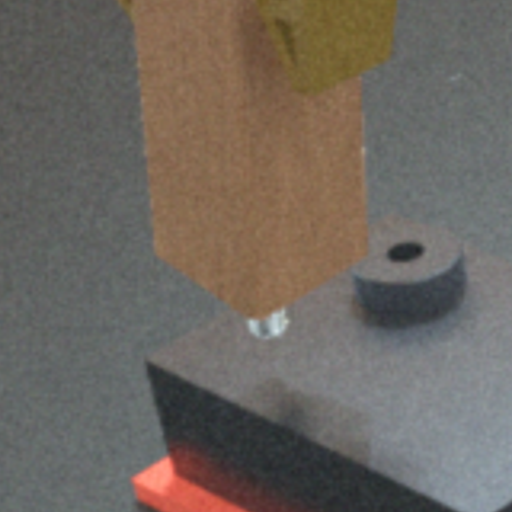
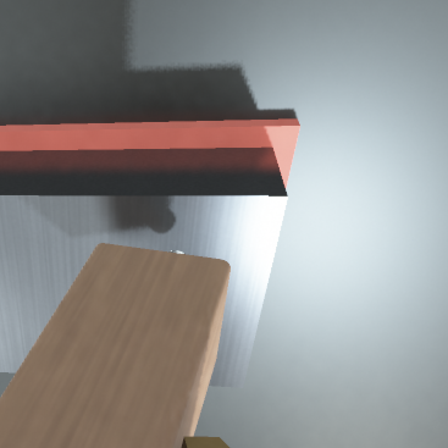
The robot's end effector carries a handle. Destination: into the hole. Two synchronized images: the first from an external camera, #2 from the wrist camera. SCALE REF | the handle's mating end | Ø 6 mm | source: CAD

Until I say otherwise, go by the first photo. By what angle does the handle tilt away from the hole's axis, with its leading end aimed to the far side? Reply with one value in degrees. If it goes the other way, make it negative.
11
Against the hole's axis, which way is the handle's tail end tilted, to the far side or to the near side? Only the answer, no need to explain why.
Near side
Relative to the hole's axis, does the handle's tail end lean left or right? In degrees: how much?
7° right
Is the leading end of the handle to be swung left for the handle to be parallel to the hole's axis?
No
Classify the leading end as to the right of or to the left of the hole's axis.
Left
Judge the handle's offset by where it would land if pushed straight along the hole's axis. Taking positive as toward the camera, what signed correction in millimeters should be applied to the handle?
-17.4 mm
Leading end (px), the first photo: (267, 326)
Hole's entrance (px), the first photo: (405, 252)
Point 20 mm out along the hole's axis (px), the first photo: (385, 150)
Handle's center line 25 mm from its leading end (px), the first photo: (259, 210)
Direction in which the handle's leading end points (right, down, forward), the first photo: [-0.11, 0.71, 0.70]
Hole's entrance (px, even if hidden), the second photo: (165, 360)
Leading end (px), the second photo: (176, 261)
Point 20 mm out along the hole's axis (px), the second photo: (164, 420)
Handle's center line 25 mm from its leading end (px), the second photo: (144, 333)
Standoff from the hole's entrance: 1.3 mm
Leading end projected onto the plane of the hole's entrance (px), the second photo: (176, 258)
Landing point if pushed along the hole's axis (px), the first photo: (268, 333)
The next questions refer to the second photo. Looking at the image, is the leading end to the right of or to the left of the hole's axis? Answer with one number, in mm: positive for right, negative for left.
2.3
